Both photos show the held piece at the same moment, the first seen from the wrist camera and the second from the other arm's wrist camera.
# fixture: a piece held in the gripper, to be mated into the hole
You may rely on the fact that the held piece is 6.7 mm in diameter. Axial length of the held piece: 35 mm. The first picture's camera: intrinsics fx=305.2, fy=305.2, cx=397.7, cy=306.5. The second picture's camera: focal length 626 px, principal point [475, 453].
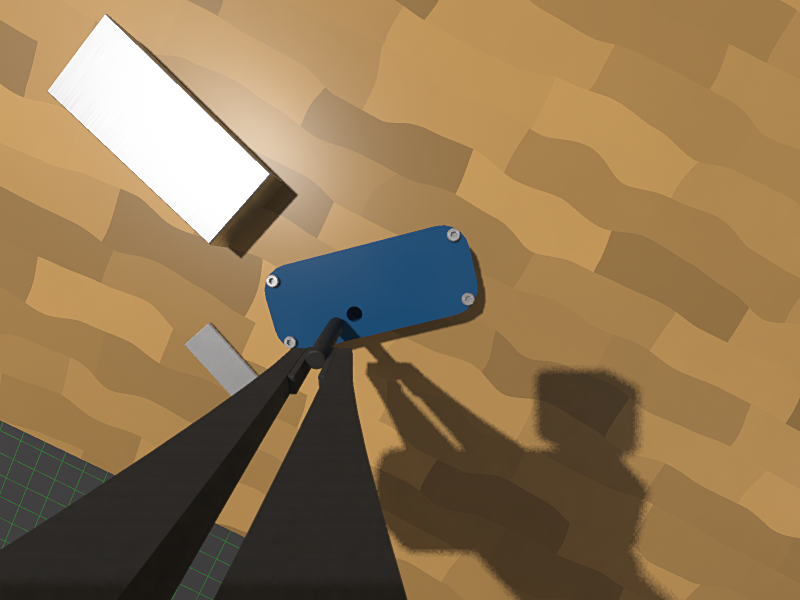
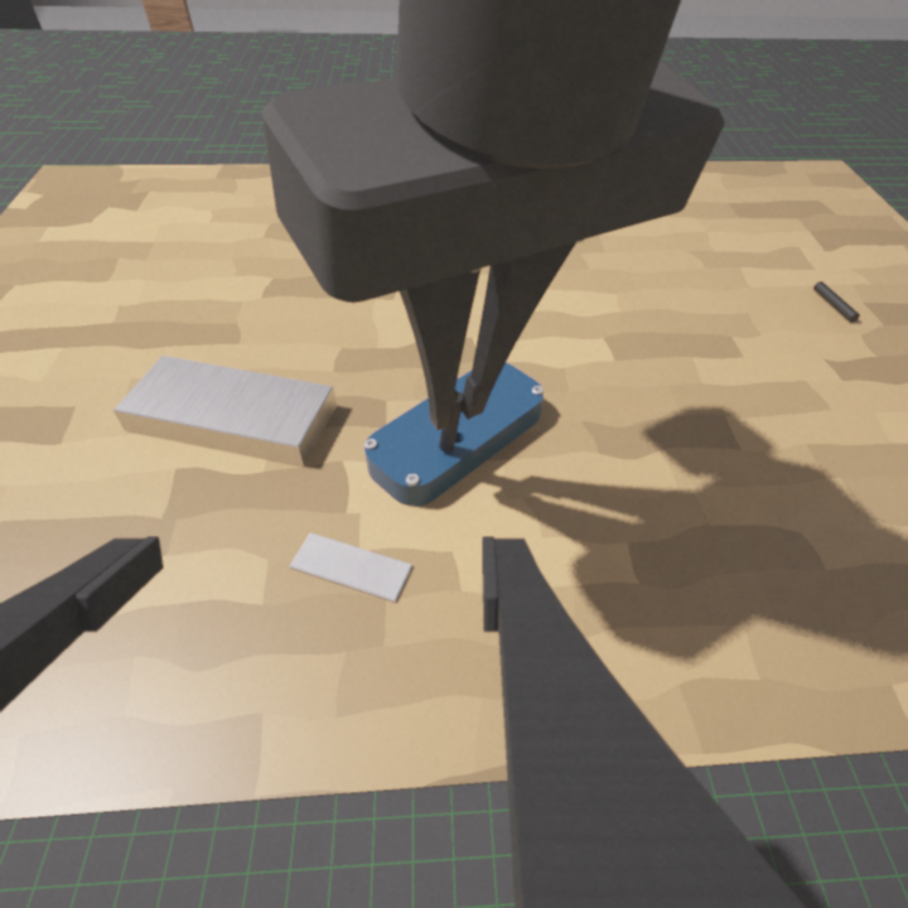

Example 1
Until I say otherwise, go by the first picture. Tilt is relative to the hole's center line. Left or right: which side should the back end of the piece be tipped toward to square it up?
Left

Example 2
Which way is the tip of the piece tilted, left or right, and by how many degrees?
Left, 2 degrees

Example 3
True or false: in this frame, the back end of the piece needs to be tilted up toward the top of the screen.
True

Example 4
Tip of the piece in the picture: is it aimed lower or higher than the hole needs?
higher

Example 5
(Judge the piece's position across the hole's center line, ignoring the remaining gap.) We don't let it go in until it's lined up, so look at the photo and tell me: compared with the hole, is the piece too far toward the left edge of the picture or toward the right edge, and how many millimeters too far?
Toward the left edge, 7.5 mm

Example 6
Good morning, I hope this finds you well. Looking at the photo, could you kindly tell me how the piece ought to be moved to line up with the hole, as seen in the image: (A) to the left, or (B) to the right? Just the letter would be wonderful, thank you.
B

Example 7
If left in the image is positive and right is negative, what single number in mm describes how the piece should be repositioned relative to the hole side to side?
-7.5 mm

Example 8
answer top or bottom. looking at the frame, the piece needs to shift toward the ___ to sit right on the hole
top

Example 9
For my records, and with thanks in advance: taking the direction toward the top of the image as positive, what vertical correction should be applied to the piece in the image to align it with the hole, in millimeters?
+4.1 mm

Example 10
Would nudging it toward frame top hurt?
No
